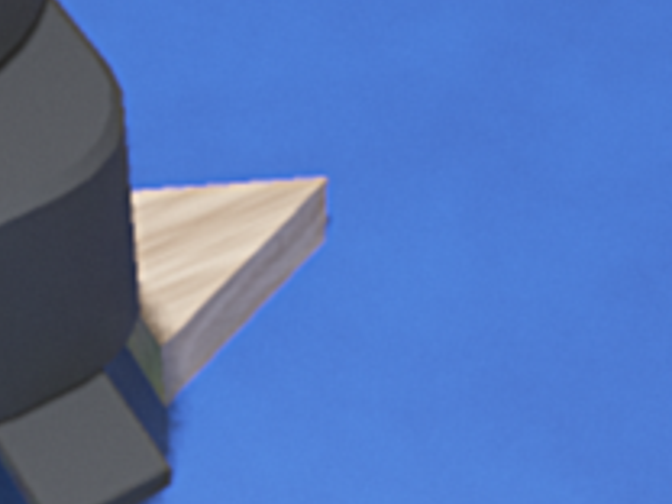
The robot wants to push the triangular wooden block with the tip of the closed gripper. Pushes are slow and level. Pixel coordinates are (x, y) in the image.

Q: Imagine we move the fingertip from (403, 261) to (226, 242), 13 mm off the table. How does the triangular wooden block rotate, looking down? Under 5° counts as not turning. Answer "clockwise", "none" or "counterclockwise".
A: counterclockwise
